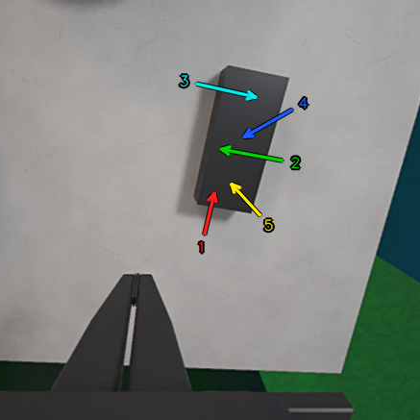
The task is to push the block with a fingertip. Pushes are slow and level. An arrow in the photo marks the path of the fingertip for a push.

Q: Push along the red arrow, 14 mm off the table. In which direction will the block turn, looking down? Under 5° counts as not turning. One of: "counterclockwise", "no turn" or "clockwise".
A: no turn
